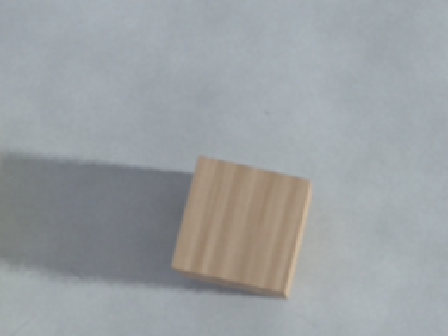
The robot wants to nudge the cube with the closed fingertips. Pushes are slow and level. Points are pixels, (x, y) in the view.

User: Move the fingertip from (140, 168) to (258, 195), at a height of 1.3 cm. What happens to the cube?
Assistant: It slides, and turns clockwise by about 45° (seen from above).
